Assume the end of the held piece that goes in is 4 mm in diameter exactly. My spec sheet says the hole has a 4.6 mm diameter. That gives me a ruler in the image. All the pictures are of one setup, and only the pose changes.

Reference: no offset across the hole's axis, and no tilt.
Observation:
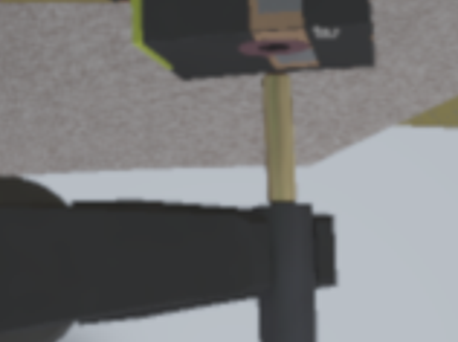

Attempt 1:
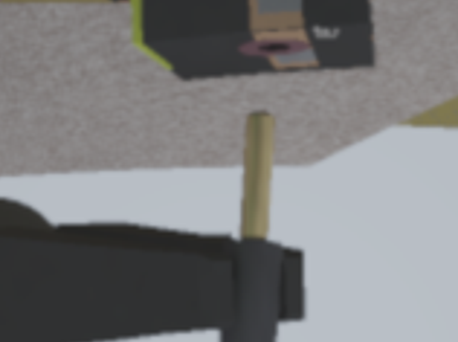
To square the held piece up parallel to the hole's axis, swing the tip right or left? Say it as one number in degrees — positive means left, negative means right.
5.7

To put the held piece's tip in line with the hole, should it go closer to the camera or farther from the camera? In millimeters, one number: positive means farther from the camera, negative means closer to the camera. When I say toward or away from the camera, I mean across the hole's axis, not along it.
-3

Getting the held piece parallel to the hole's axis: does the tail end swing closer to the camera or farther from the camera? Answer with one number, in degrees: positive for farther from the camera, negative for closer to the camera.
4.5
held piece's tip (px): (260, 113)
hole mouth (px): (274, 47)

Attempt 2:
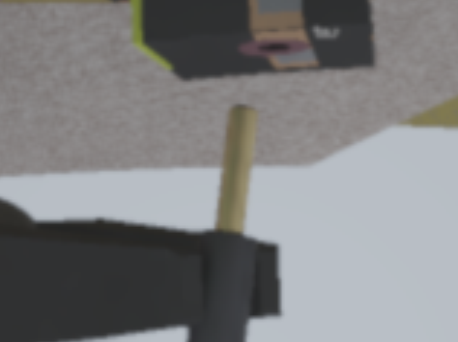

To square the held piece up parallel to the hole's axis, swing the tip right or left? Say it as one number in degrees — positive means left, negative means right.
9.1

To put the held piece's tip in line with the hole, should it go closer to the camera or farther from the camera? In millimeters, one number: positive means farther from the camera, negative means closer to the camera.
-1

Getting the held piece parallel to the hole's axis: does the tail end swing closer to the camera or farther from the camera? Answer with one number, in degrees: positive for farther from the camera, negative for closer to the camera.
6.1
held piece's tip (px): (243, 107)
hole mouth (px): (274, 47)
